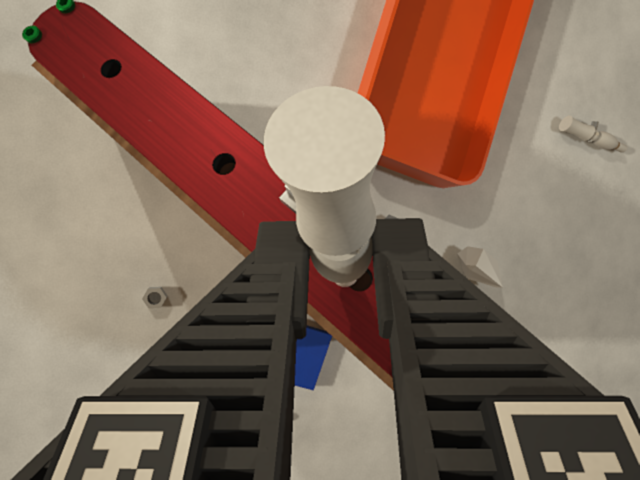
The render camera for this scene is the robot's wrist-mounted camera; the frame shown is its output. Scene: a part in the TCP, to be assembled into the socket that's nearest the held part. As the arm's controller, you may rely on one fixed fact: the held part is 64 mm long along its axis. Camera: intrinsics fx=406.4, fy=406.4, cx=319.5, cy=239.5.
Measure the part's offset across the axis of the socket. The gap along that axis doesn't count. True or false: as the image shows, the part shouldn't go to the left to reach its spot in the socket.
True
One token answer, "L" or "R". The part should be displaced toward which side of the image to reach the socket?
R
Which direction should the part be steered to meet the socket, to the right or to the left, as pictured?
It should be steered to the right.
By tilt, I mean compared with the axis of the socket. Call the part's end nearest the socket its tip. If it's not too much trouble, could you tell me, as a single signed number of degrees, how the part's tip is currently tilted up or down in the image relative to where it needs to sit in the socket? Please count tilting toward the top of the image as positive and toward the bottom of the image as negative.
-4°
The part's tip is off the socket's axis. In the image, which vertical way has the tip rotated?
Down
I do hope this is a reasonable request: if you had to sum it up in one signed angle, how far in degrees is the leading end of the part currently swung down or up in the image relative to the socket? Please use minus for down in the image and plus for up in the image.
-4°
